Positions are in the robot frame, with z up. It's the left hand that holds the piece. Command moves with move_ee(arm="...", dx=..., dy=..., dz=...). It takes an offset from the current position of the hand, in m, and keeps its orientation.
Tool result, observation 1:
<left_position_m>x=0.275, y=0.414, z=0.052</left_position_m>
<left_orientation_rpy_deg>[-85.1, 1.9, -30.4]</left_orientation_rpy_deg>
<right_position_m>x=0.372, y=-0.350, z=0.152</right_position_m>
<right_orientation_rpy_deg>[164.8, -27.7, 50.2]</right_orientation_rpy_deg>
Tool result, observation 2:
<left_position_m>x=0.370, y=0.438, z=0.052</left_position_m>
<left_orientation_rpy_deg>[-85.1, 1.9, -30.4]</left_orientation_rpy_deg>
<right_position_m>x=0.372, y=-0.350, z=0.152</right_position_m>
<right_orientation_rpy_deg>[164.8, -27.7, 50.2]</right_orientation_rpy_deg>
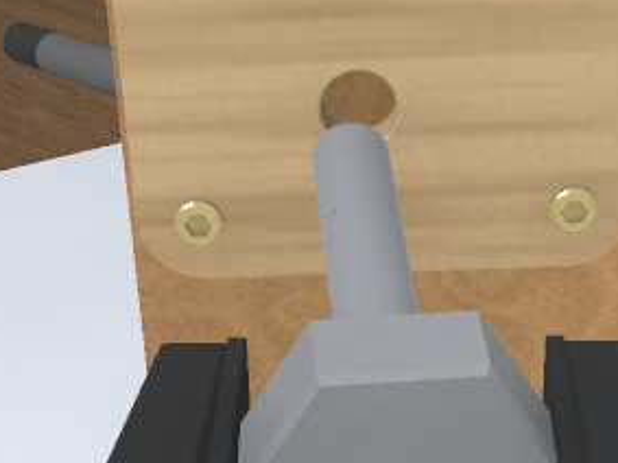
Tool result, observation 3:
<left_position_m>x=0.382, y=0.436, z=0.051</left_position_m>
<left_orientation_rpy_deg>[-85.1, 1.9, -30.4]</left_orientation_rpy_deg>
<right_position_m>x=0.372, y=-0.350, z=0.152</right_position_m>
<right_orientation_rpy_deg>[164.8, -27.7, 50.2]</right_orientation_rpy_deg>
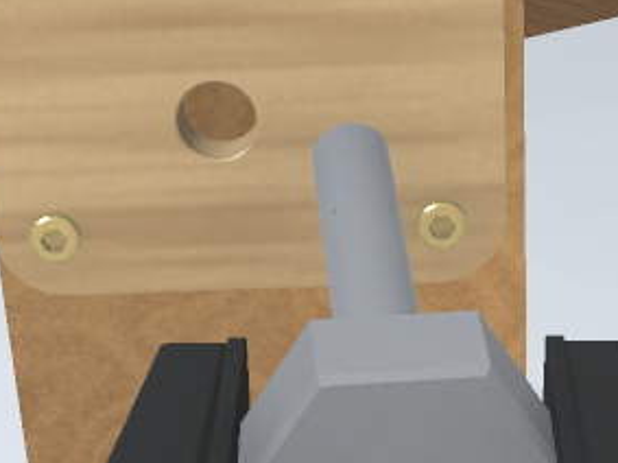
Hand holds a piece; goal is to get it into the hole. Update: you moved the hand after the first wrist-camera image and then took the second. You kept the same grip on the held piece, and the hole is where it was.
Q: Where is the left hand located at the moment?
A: x=0.382, y=0.436, z=0.051

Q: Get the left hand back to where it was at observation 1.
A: move_ee(arm="left", dx=-0.107, dy=-0.022, dz=0.001)
